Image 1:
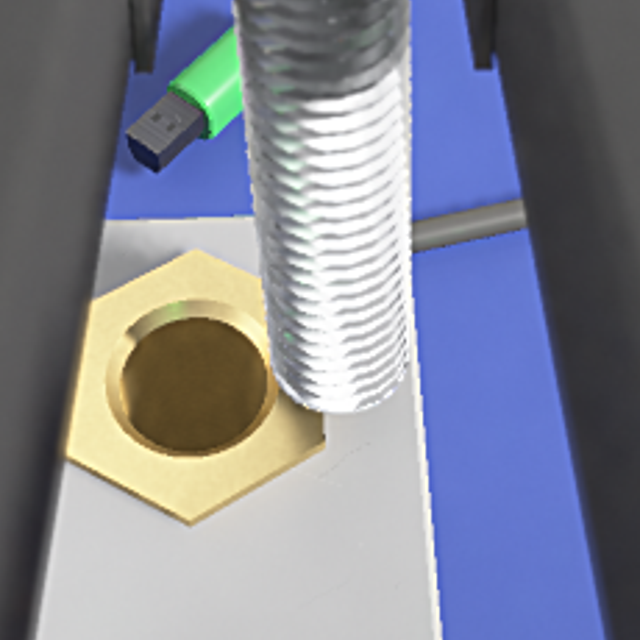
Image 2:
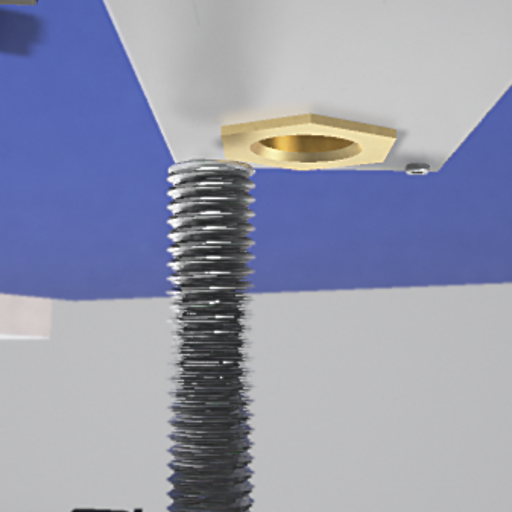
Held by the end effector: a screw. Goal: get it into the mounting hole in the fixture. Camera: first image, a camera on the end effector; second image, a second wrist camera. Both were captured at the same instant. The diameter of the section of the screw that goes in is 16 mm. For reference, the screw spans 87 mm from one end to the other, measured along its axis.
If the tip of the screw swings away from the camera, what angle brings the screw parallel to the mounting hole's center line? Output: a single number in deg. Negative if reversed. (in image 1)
2

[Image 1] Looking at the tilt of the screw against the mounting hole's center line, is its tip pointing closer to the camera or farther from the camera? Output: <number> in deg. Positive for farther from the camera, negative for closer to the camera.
-2

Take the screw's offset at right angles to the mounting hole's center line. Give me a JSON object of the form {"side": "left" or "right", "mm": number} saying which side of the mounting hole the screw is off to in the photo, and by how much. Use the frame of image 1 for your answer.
{"side": "right", "mm": 16.7}

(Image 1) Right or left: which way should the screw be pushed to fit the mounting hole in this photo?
It should be pushed to the left.

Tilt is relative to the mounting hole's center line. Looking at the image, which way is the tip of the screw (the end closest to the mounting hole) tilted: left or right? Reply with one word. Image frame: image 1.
right

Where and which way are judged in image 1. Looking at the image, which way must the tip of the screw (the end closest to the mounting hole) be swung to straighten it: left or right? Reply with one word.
left
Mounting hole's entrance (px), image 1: [192, 375]
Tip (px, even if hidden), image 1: [340, 354]
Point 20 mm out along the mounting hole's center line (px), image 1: [181, 277]
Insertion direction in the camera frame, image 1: [0.01, 0.72, 0.70]
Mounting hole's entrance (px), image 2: [305, 149]
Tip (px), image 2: [211, 167]
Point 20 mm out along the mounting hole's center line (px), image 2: [302, 261]
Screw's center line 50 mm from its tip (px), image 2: [210, 447]
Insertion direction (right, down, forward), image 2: [0.04, -1.00, 0.05]
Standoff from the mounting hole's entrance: 3.6 mm
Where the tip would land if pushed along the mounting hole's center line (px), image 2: [212, 147]
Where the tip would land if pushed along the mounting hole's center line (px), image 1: [339, 370]
